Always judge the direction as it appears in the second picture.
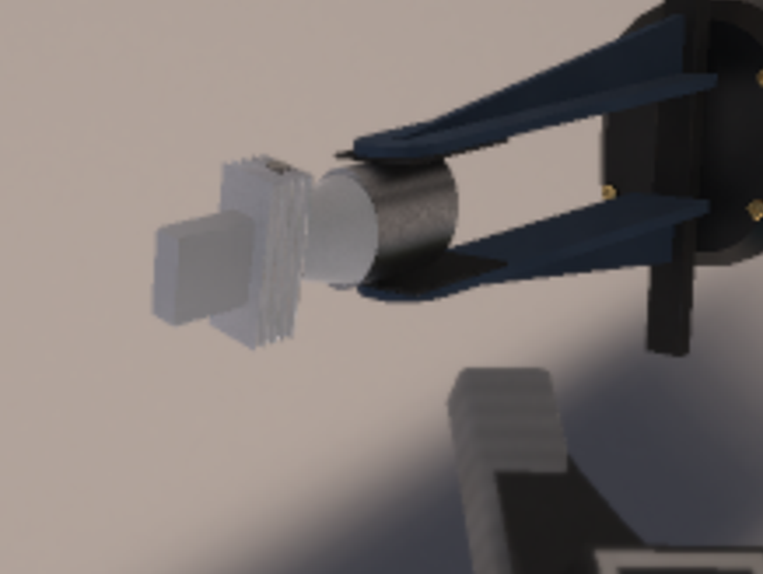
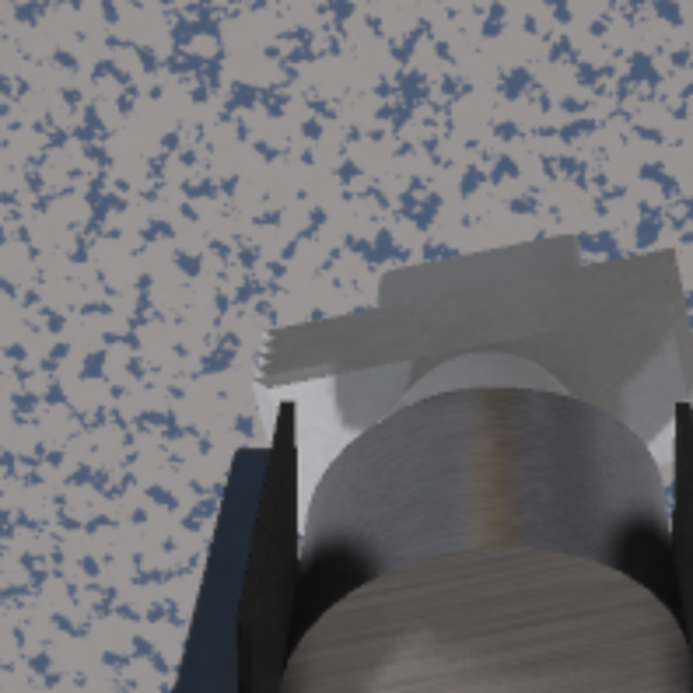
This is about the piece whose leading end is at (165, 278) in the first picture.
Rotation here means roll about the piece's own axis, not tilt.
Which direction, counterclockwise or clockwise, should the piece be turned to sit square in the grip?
clockwise
